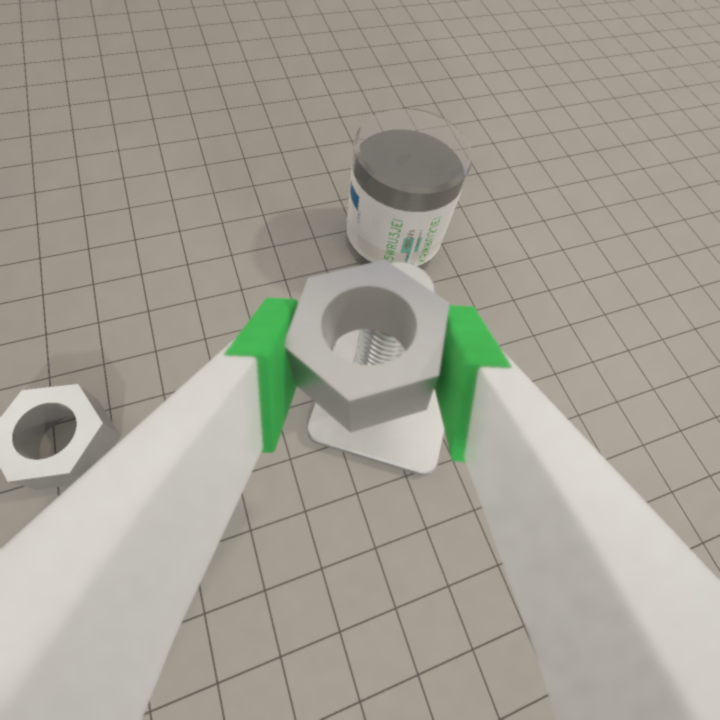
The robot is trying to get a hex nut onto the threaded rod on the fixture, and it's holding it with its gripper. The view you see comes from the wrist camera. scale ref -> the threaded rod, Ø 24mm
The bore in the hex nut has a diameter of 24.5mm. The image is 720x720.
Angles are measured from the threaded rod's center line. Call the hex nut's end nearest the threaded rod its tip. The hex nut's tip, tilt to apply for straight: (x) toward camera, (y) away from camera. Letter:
y

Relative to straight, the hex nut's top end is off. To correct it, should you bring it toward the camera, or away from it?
toward

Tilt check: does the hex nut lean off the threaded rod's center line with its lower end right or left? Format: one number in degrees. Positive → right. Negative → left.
6

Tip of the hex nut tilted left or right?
Right

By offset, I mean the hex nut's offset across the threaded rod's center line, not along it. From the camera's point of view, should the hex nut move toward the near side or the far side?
Toward the far side.

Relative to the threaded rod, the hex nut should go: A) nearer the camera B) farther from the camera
B

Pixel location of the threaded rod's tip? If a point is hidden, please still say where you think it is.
[402, 288]

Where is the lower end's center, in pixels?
[367, 363]

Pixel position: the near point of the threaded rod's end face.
[395, 314]

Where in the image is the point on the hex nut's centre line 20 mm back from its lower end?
[368, 324]

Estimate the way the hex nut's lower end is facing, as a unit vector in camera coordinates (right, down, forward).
[-0.01, 0.51, 0.86]

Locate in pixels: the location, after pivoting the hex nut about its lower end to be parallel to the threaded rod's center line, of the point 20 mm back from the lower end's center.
[375, 330]

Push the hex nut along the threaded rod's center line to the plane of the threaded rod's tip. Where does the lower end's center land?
[365, 371]
